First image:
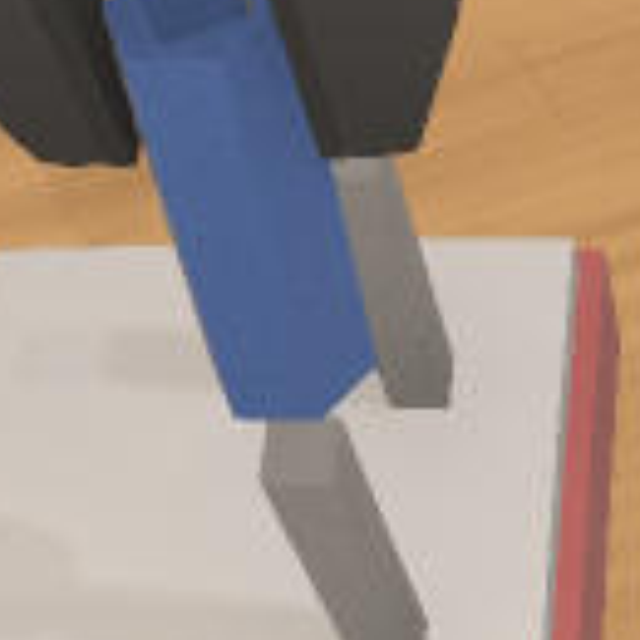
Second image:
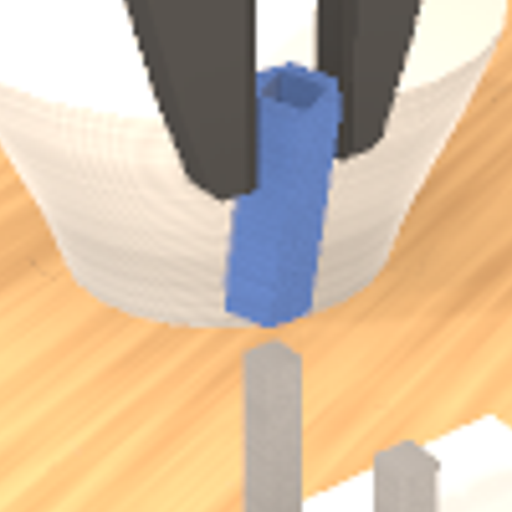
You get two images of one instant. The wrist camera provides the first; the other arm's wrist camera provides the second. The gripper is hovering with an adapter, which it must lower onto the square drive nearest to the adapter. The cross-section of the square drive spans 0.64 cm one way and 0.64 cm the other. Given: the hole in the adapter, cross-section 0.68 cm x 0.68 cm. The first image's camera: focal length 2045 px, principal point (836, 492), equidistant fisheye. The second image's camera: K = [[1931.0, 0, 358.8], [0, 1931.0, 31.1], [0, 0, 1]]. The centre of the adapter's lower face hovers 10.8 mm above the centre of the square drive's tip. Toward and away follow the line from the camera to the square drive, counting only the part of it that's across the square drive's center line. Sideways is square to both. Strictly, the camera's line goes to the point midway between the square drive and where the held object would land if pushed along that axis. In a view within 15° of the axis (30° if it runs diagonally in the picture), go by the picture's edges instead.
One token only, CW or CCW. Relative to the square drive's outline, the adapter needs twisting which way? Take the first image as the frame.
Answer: CW
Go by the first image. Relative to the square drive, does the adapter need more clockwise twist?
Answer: Yes.
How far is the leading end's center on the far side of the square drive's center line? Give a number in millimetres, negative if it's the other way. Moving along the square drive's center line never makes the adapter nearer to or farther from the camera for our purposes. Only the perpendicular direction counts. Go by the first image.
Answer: 0.2
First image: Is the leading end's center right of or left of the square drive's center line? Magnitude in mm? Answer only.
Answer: Right, 2.3 mm
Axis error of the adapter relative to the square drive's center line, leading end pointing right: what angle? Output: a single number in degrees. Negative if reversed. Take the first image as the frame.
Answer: -5.2
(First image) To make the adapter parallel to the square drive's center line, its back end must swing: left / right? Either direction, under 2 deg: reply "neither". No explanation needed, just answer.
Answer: Left
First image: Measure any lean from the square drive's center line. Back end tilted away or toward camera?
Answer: away
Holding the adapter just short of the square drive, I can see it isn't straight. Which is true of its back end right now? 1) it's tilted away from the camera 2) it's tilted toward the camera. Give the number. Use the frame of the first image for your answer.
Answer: 1
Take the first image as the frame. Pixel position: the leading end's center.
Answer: (294, 365)
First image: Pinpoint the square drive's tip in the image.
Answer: (300, 449)
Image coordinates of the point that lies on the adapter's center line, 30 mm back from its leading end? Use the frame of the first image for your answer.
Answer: (211, 60)
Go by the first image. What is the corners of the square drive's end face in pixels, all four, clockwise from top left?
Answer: (267, 415), (342, 415), (333, 484), (257, 484)
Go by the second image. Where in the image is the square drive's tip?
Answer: (272, 355)
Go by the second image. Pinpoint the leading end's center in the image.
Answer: (266, 297)
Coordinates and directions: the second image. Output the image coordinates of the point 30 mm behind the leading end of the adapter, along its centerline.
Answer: (290, 121)
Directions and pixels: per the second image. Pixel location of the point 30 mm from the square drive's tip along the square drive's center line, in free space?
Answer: (271, 167)
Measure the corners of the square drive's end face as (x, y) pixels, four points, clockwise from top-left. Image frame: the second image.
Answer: (241, 353), (277, 338), (303, 358), (267, 373)
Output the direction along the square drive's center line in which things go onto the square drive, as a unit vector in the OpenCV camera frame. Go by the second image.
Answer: [-0.01, 0.92, 0.40]
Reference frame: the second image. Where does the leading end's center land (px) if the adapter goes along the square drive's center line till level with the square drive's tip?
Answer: (266, 364)
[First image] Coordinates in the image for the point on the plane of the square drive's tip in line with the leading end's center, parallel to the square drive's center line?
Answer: (324, 435)
